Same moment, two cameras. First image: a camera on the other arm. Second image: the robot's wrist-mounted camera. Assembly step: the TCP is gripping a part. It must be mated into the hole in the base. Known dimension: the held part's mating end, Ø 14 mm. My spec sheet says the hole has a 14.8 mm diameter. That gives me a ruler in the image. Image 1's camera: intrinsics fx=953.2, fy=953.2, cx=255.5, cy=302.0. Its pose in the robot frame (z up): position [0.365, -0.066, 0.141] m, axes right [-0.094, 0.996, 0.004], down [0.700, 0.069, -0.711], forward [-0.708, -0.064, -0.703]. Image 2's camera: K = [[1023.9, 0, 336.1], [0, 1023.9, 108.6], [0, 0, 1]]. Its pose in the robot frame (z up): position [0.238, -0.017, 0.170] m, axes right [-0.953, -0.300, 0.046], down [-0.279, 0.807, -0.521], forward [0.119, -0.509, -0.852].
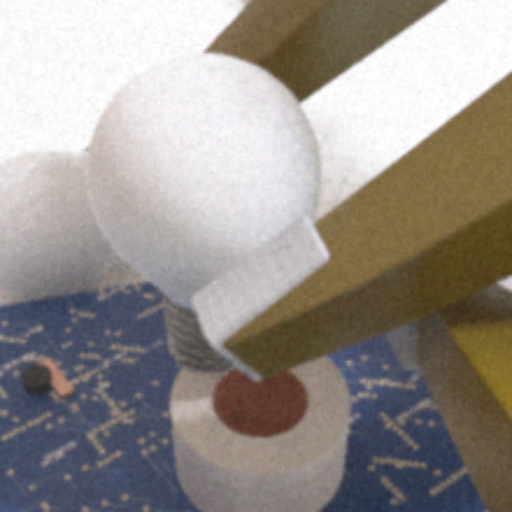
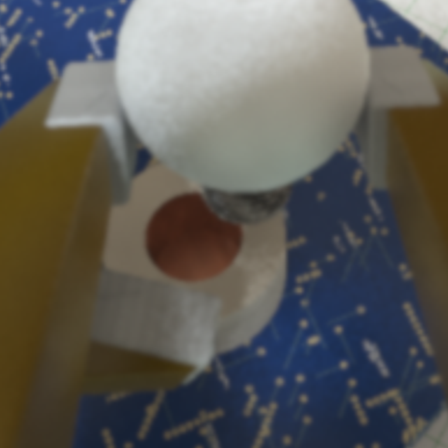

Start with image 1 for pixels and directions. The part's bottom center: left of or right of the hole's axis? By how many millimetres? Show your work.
Bottom at [212, 344], hole at [260, 399]
Gap along the axis ≈ 5.5 mm
Pushed straight in, it lands at [213, 367]
Its miss has a component of 46.7 px left
Scale that way ≈ 6.42 px/mm
Offset = 46.7 / 6.42 = 7.3 mm
=> 7.3 mm left
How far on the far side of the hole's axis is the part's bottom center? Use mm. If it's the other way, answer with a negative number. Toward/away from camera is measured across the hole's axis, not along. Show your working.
Image 1: bottom at [212, 344], hole at [260, 399]
Image 2: bottom at [247, 185], hole at [194, 235]
Let g be the gap along the axis, d the offset away from image 1's camera, and s the offset to the right in image 1
s ≈ -7.3 mm
In image 1 it looks 8.4 mm out along the axis: 0.64 g + 0.77 d + 0.03 s = 8.4
In image 2 it looks 9.0 mm across the axis (right is positive): 0.92 d - 0.4 s = 9.0
Solving: g = 5.5 mm, d = 6.6 mm
=> +6.6
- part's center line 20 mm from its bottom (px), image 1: [207, 244]
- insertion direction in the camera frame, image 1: [0.00, 0.71, 0.70]
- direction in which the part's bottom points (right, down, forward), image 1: [0.00, 0.72, 0.69]
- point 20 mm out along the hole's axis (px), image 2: [183, 173]
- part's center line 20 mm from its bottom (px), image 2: [245, 116]
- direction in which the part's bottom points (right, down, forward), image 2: [-0.06, 0.52, 0.85]
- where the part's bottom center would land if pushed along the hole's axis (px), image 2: [248, 201]
